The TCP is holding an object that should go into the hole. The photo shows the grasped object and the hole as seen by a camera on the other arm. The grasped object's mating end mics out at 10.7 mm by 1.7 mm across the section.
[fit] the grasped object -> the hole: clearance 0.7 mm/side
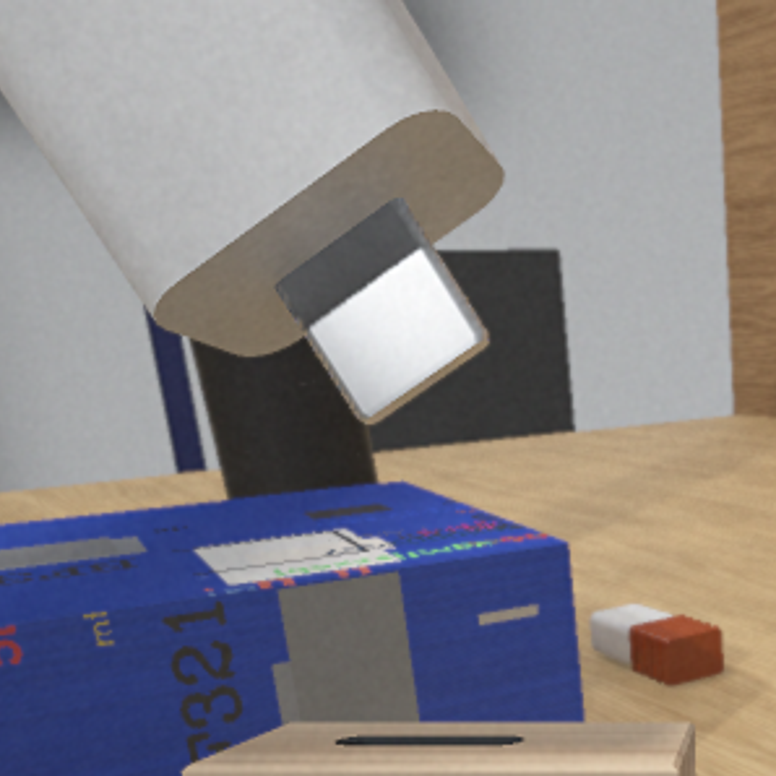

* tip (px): (427, 383)
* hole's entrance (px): (430, 740)
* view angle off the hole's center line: 80°
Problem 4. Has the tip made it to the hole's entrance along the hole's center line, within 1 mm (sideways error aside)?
no
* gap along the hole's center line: 0.0240 m
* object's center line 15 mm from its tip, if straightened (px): (416, 146)
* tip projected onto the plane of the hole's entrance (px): (442, 733)
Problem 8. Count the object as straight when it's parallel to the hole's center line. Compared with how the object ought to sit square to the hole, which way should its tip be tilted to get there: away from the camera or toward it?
Away from the camera
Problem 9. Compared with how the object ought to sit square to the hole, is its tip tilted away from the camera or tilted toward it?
Toward it
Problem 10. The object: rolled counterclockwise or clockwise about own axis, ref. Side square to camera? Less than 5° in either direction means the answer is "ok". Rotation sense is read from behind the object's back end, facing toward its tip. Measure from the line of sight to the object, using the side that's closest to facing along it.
clockwise
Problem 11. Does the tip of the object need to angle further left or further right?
Further left
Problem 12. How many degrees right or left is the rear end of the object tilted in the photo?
29° left.
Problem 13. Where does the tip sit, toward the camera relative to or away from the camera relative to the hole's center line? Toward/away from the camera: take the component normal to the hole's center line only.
away
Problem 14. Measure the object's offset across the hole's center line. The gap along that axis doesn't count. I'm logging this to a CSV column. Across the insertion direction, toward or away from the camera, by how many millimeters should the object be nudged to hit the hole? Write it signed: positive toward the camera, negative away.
2.6
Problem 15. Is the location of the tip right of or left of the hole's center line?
right
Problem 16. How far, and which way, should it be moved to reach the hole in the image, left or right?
0.8 mm left
